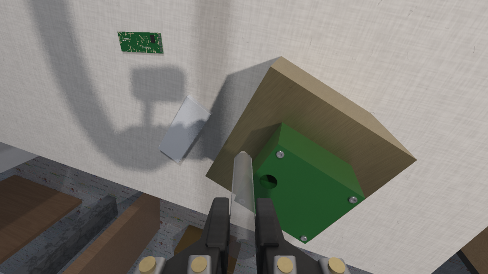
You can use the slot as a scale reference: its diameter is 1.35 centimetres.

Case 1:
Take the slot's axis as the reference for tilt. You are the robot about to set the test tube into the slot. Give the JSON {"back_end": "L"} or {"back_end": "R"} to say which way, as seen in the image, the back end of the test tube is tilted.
{"back_end": "R"}
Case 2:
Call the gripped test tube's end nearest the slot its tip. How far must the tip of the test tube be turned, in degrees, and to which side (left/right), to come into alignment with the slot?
13.2 degrees, right
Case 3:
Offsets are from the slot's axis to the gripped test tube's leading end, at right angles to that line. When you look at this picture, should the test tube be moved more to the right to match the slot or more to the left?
right
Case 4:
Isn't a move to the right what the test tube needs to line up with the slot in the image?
Yes
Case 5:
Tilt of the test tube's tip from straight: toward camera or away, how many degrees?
Away, 3.7°
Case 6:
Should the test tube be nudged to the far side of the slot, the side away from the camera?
Yes
